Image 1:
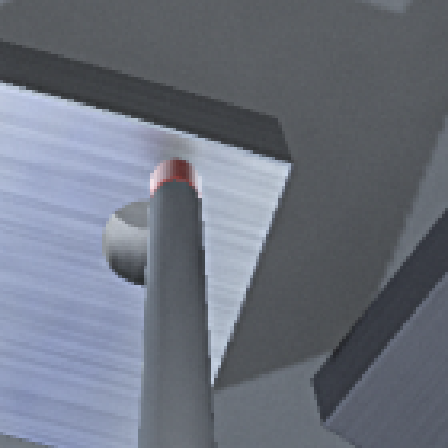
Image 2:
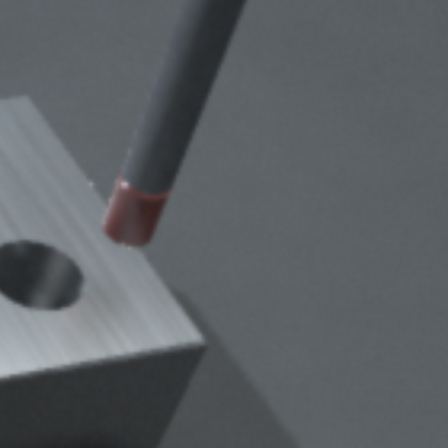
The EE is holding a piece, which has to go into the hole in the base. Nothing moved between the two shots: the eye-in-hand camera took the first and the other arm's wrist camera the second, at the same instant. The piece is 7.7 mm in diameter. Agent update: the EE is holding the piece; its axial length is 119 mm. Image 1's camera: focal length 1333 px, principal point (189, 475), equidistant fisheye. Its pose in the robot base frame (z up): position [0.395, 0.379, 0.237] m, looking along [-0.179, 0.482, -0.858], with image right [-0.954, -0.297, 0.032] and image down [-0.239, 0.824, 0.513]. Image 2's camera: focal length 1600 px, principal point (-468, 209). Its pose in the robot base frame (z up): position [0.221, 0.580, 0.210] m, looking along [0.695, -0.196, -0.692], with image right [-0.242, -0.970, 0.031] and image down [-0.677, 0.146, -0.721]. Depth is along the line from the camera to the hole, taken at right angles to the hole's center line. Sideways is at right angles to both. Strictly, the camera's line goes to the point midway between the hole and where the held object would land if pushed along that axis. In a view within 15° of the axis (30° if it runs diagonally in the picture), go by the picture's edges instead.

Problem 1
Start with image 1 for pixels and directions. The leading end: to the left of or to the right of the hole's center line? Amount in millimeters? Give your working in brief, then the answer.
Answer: Leading end at (175, 180), hole at (148, 243)
Gap along the axis ≈ 6.3 mm
Pushed straight in, it lands at (174, 168)
Its miss has a component of 29.2 px to the right
Scale that way ≈ 6.11 px/mm
Offset = 29.2 / 6.11 = 4.8 mm
Answer: 4.8 mm right
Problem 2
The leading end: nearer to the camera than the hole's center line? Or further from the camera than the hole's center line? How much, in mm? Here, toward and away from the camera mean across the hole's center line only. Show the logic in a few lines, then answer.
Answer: Image 1: leading end at (175, 180), hole at (148, 243)
Image 2: leading end at (125, 234), hole at (35, 274)
Let g be the gap along the axis, d the offset away from image 1's camera, and s the offset to the right in image 1
s ≈ 4.8 mm
In image 1 it looks -10.0 mm out along the axis: 0.36 g + 0.93 d - 0.03 s = -10.0
In image 2 it looks 10.5 mm out along the axis: 0.73 g - 0.58 d - 0.35 s = 10.5
Solving: g = 6.3 mm, d = -13.0 mm
Answer: 13.0 mm nearer
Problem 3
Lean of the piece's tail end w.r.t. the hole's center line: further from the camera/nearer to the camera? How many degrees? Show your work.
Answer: Leading end at (175, 180)
50 mm back along its center line: (175, 303)
If it were straight, that would be at (184, 306)
The difference has a component of 3.2 px nearer to the camera
At about 7.42 px/mm, that's 3.2 / 7.42 = 0.4 mm
Its tail end leans asin(0.4 / 50) = 0° that way
Answer: 0°
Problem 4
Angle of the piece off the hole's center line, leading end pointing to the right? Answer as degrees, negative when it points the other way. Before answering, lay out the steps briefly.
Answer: Leading end at (175, 180)
50 mm back along its center line: (175, 303)
If it were straight, that would be at (184, 306)
The difference has a component of 8.8 px to the left
At about 8.12 px/mm, that's 8.8 / 8.12 = 1.1 mm
Its tail end leans asin(1.1 / 50) = 1° that way, so its leading end points to the right
Answer: 1
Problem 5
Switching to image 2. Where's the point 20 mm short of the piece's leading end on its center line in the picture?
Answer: (162, 137)
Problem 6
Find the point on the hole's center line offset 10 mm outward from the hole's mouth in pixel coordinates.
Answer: (51, 230)
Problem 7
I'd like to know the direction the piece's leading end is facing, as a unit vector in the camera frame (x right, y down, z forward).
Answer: [-0.03, 0.74, 0.68]
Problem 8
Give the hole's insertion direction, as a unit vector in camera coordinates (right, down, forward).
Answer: [-0.03, 0.72, 0.69]
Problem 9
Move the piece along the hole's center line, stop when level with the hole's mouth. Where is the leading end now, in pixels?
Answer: (114, 263)
